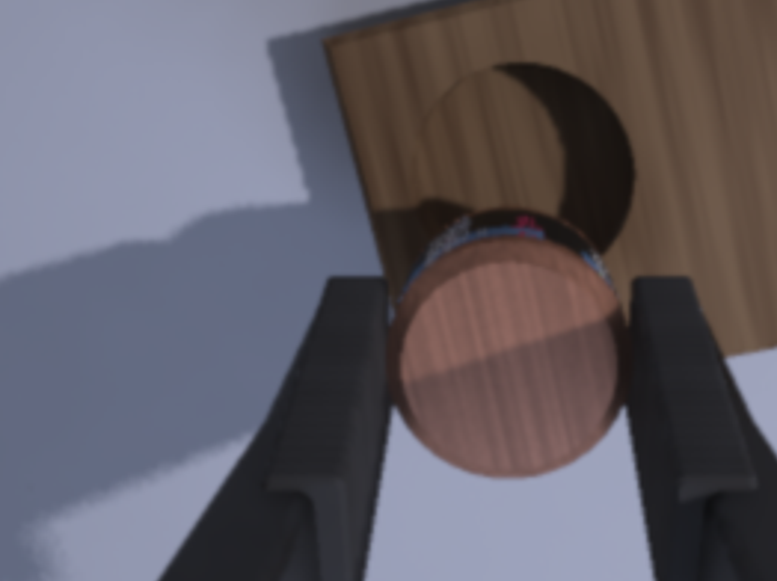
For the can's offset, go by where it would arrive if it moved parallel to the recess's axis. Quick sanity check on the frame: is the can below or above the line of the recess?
Below
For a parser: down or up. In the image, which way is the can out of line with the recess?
down
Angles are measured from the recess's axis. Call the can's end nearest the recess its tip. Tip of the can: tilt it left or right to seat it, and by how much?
Right by 5.5°
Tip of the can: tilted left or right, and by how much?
Left by 5.5°
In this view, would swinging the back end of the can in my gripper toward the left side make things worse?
No
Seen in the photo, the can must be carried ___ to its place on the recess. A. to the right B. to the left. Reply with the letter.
A
